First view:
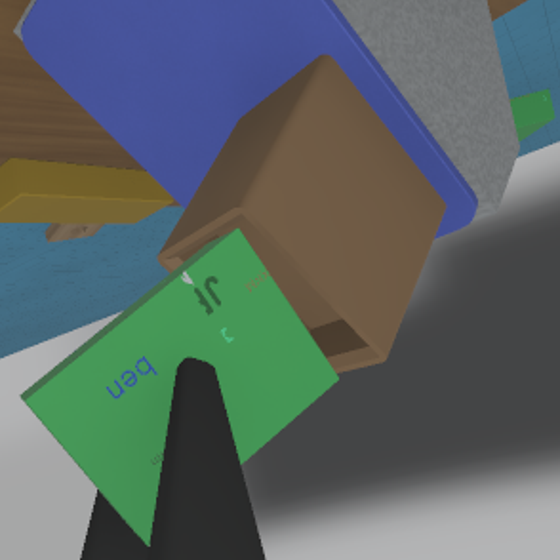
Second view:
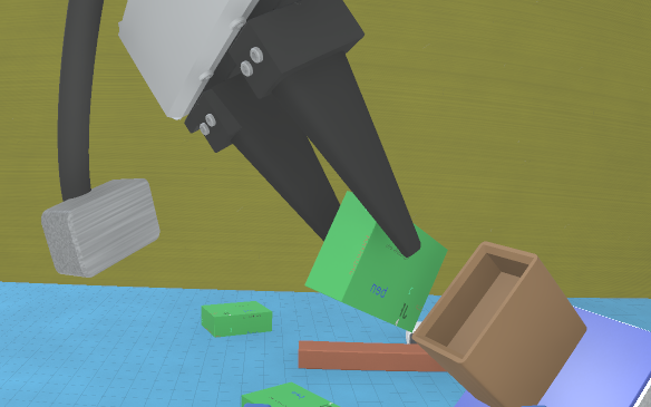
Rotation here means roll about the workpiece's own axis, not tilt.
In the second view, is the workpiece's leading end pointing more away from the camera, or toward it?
Away
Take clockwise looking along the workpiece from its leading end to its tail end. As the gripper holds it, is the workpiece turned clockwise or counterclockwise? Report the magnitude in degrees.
19 deg counterclockwise
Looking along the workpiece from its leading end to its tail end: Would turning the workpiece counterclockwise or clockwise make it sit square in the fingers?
Clockwise
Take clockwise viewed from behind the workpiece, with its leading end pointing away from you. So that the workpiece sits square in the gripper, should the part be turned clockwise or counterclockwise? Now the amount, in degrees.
19 deg counterclockwise
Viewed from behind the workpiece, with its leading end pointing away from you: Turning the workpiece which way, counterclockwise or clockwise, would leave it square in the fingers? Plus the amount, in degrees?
19 deg counterclockwise
